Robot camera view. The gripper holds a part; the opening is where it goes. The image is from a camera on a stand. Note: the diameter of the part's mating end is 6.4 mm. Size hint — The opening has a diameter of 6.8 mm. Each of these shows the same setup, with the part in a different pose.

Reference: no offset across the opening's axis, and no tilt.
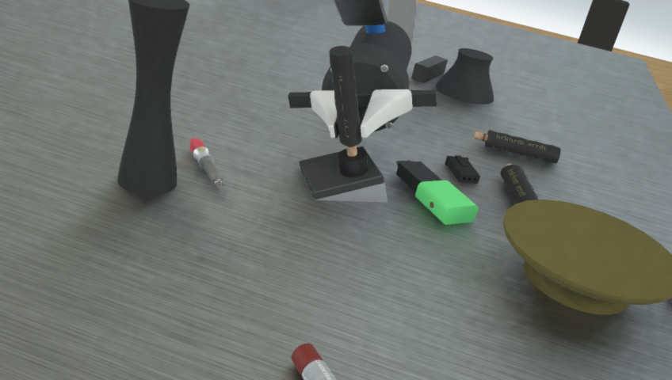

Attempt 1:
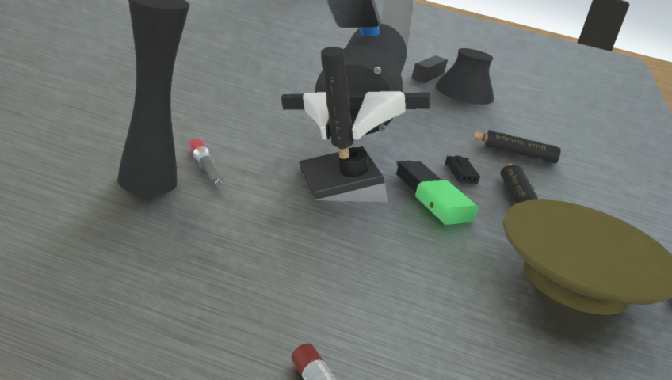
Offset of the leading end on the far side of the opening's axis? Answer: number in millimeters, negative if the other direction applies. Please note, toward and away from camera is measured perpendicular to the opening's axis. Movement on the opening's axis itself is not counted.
-3.1
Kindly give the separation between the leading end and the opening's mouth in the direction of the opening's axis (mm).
1.0 mm

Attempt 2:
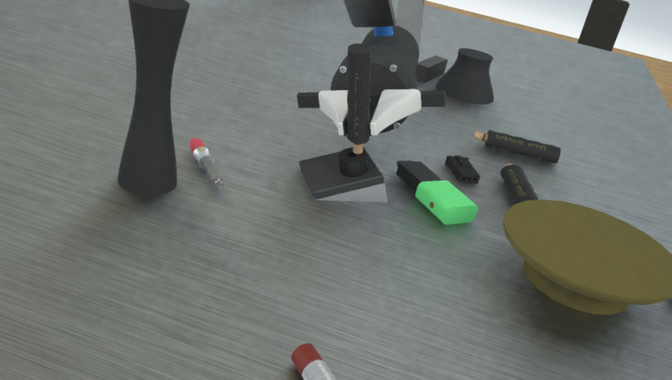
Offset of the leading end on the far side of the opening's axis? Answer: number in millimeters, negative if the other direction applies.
2.0
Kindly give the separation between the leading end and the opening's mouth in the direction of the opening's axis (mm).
0.5 mm

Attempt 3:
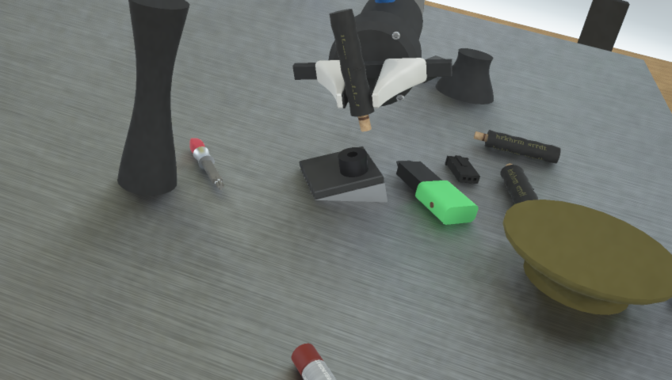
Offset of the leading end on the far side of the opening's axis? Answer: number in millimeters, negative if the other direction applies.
-21.2
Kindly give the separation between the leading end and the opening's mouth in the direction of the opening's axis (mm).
27.2 mm
